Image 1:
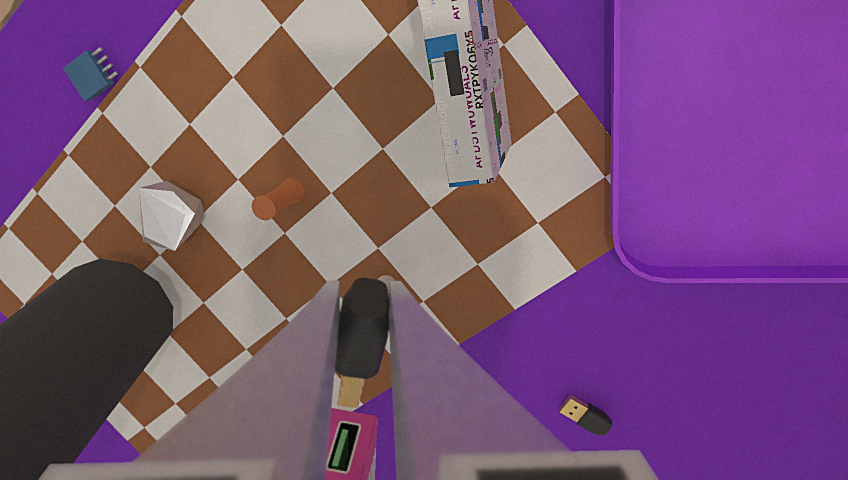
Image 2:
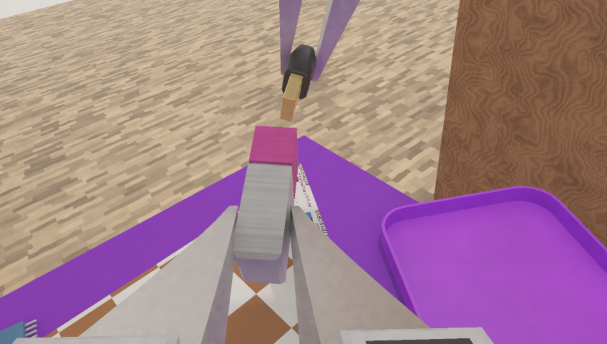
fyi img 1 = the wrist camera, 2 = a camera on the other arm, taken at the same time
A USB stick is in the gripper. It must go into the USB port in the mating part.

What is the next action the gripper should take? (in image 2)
Tilt the USB stick's back end 8 degrees left, pivoting on its leading end. Turn it 9 degrees clockwise, as seen from its back end. Move the USB stick 1.2 mm left and 4.1 mm towards the camera. Then push it straight in.

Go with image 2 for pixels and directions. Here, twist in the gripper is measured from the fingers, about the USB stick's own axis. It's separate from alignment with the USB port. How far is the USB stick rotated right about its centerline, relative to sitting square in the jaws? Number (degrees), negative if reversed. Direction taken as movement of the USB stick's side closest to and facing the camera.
-3
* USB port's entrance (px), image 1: (343, 446)
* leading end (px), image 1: (350, 383)
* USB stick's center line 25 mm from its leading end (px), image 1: (366, 310)
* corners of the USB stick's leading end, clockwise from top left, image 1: (342, 360), (362, 363), (358, 408), (337, 406)
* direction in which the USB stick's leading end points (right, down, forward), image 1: [-0.21, 0.73, 0.65]
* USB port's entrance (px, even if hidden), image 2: (278, 146)
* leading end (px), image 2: (287, 110)
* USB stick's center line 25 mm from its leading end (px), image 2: (302, 62)
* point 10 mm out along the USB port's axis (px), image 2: (282, 121)
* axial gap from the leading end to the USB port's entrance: 19.2 mm
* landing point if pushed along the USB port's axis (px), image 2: (281, 154)
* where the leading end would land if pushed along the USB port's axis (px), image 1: (350, 431)

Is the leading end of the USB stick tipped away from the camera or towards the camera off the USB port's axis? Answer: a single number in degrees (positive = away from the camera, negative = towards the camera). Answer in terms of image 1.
2
